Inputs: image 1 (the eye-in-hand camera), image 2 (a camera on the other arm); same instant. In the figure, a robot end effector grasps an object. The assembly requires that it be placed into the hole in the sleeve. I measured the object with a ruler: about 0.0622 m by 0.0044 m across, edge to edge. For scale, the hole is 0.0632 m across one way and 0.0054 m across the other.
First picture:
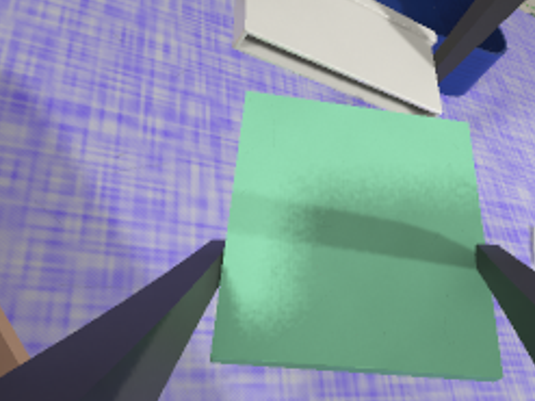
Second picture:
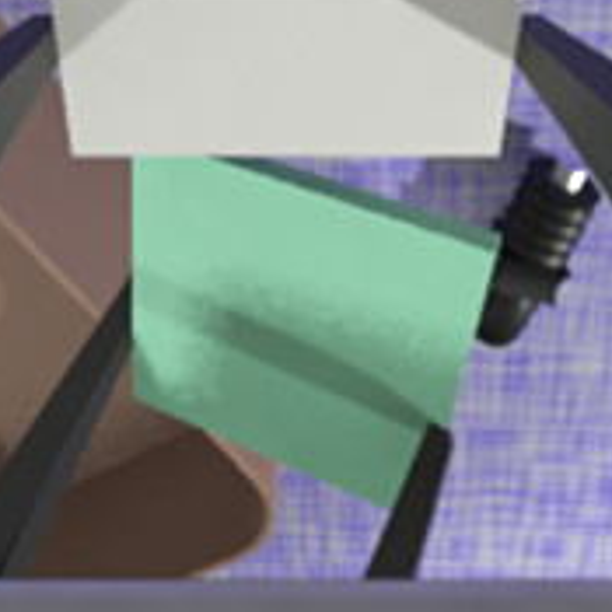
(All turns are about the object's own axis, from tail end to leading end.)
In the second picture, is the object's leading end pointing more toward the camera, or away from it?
toward

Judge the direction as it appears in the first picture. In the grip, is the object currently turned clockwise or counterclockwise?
clockwise
